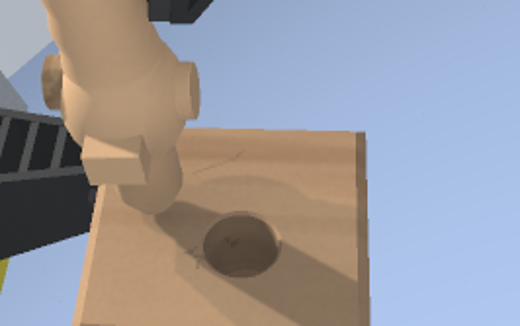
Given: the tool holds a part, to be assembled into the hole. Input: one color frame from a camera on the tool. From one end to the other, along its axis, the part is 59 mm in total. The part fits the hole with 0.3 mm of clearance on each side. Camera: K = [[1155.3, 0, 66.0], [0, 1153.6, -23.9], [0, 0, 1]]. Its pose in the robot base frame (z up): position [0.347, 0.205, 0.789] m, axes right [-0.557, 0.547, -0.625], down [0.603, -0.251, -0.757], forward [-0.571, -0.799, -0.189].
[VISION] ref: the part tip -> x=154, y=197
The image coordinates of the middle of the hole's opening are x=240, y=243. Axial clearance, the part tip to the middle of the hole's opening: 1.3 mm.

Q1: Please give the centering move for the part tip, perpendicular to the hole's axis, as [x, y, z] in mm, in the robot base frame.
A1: [0.3, 9.0, -7.0]
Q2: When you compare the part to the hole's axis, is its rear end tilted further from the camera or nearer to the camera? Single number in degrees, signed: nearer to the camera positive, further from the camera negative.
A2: 0
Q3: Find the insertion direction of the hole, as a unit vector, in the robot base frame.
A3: [0.00, -0.61, -0.79]
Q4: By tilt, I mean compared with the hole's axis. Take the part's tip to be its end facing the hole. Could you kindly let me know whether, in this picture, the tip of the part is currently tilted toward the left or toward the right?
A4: The tip is tilted toward the right.
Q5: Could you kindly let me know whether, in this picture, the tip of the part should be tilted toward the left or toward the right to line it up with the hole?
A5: The tip should be tilted toward the left.
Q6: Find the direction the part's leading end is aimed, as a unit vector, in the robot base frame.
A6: [-0.04, -0.56, -0.83]
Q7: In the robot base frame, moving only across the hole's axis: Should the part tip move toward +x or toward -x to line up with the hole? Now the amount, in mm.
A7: +x, 0.3 mm
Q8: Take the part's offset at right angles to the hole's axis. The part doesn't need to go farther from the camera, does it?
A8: No, it doesn't.
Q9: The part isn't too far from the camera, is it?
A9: Yes, it is.
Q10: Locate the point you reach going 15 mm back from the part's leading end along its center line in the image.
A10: x=128, y=112
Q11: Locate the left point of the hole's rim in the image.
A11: x=203, y=248
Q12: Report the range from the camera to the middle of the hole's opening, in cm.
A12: 13.5 cm
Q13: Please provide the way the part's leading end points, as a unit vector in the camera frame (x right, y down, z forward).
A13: [0.23, 0.74, 0.63]
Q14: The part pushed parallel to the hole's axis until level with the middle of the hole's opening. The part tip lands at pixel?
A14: x=155, y=204
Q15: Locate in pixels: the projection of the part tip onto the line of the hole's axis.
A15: x=239, y=236
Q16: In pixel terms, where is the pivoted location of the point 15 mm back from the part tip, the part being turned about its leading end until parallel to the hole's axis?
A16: x=138, y=111
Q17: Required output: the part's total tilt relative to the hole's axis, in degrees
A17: 4°
